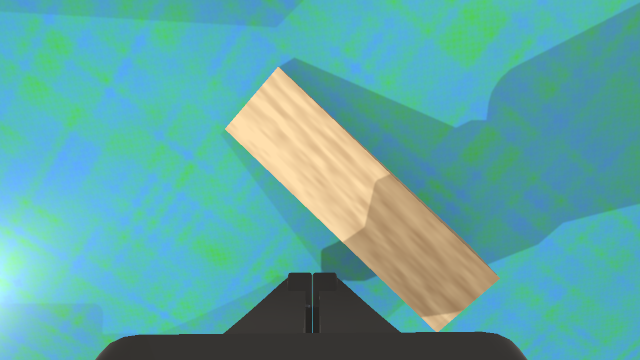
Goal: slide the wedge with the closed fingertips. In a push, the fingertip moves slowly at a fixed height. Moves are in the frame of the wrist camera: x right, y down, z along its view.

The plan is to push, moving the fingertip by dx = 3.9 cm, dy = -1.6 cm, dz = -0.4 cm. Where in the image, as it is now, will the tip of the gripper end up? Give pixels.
(421, 246)

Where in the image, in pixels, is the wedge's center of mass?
(382, 219)

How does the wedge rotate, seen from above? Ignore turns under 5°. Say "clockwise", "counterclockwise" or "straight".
counterclockwise

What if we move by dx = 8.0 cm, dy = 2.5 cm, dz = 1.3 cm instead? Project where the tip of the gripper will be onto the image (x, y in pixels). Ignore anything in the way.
(513, 341)

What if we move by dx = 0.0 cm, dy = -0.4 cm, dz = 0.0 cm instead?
(312, 277)
